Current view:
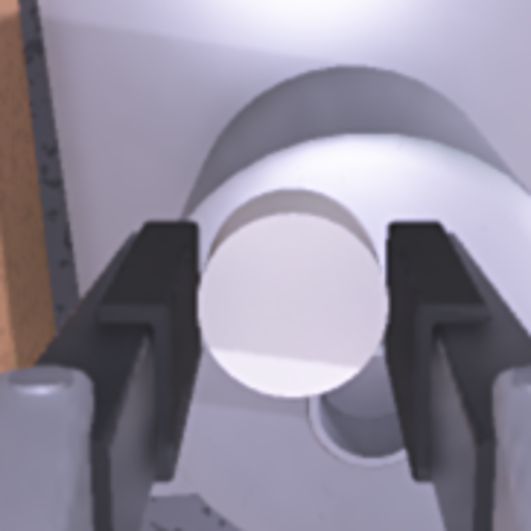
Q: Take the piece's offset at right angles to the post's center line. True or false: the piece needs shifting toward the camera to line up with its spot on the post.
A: False
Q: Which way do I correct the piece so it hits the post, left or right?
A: right
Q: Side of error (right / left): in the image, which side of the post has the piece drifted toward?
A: Left
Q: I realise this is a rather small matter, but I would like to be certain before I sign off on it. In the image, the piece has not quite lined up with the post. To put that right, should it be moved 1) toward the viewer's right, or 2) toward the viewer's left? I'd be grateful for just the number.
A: 1
